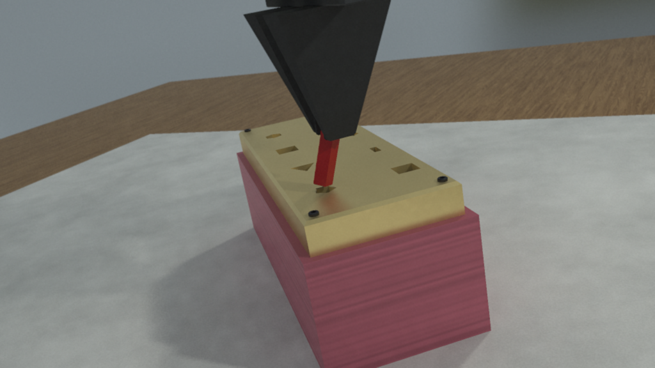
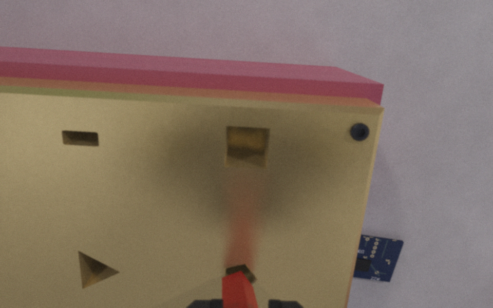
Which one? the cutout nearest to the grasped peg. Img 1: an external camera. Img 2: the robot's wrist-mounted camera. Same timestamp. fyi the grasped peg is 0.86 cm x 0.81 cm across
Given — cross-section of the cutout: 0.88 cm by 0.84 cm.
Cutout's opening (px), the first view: [324, 189]
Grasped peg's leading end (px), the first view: [321, 183]
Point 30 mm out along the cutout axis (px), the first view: [311, 121]
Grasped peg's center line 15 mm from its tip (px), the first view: [327, 149]
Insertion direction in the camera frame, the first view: [0.17, 0.93, 0.32]
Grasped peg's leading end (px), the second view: [235, 286]
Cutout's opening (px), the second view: [238, 278]
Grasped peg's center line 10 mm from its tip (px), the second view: [238, 303]
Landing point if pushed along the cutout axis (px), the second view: [236, 280]
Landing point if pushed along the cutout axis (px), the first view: [323, 189]
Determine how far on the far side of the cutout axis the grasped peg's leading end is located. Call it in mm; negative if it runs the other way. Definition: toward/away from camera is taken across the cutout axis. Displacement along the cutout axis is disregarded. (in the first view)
+0.6
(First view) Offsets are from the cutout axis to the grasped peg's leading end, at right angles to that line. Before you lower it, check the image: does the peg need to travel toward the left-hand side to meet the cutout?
No
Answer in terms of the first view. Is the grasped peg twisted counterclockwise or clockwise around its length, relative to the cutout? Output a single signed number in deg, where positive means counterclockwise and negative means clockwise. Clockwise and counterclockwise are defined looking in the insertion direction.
+3
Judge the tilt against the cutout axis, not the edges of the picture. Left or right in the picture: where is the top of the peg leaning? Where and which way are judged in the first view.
Right
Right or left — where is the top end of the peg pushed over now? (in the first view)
It is pushed over to the right.
